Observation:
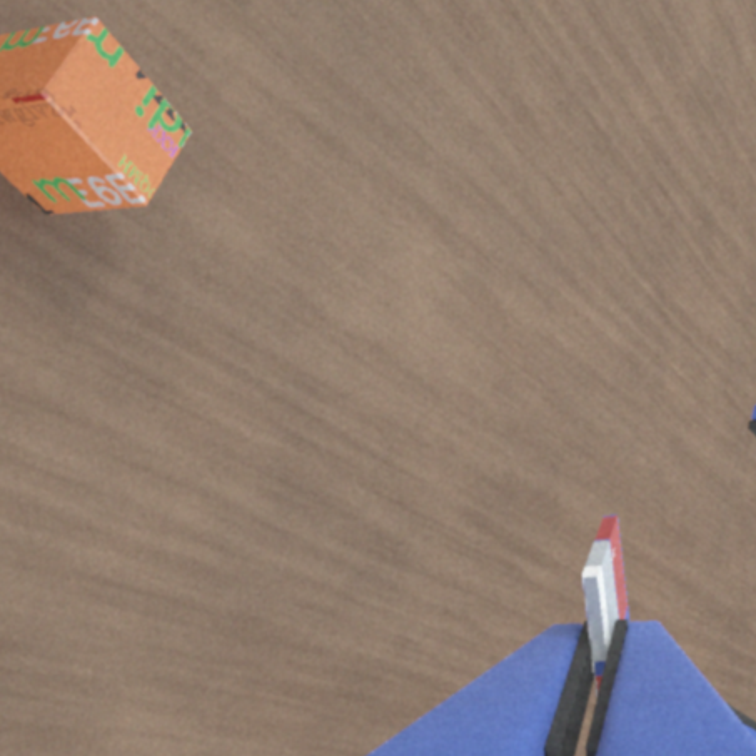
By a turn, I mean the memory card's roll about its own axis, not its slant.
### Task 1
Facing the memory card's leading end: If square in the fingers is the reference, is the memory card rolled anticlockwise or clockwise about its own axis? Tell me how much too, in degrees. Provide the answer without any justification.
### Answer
Clockwise, 3 degrees
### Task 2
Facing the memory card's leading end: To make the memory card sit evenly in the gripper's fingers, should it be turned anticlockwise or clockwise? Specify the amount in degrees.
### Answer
Anticlockwise, 3 degrees
